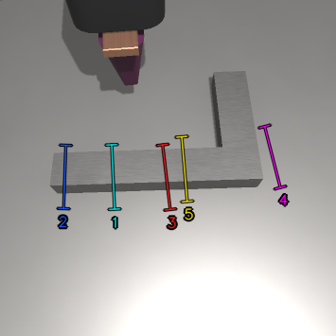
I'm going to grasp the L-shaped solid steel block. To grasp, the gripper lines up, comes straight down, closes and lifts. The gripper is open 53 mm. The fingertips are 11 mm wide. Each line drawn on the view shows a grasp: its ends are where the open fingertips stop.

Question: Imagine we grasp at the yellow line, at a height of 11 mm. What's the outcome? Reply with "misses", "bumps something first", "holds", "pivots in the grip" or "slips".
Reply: holds
